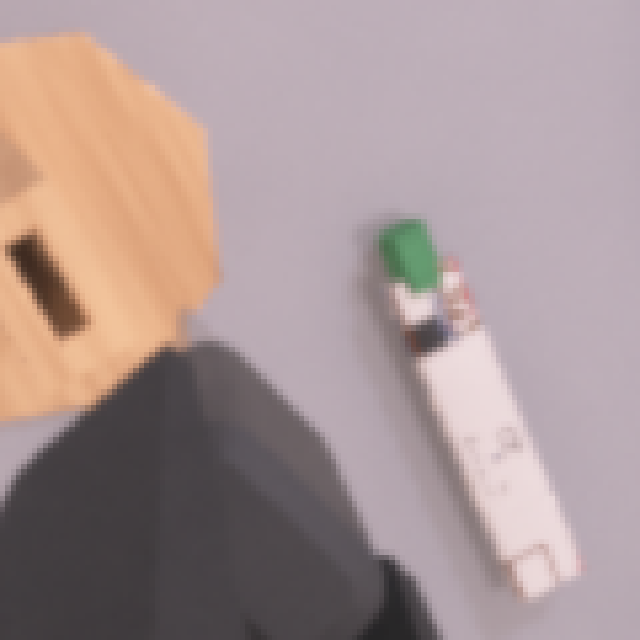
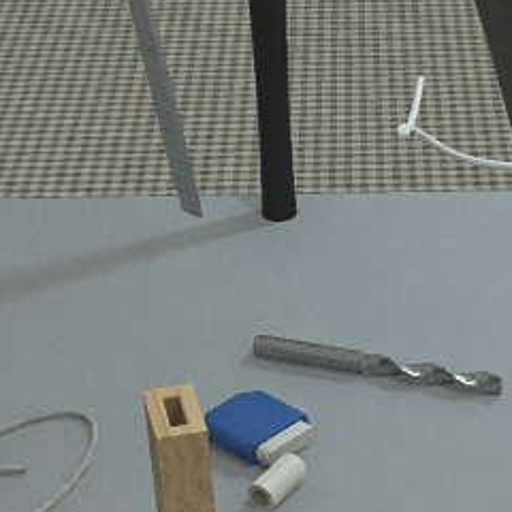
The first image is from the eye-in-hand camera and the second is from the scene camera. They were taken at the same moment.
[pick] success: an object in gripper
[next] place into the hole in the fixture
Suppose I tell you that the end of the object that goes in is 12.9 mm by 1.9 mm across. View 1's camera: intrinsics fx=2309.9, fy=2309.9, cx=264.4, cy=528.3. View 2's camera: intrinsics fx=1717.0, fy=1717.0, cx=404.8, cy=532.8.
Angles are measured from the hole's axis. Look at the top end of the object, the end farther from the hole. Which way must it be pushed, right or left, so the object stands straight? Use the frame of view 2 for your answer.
Right

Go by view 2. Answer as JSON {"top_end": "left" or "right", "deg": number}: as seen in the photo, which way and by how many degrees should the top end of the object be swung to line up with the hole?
{"top_end": "right", "deg": 8}

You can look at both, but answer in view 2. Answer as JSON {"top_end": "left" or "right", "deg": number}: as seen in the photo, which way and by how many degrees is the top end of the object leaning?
{"top_end": "left", "deg": 8}

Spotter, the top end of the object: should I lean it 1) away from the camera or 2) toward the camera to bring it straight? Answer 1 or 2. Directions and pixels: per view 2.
2

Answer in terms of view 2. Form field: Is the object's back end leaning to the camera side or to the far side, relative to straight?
The back end leans 12° to the far side.

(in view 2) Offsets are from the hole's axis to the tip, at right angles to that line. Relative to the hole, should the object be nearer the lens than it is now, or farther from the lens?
Nearer

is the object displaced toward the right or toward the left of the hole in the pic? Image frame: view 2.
toward the right

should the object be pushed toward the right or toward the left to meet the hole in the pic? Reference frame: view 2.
toward the left
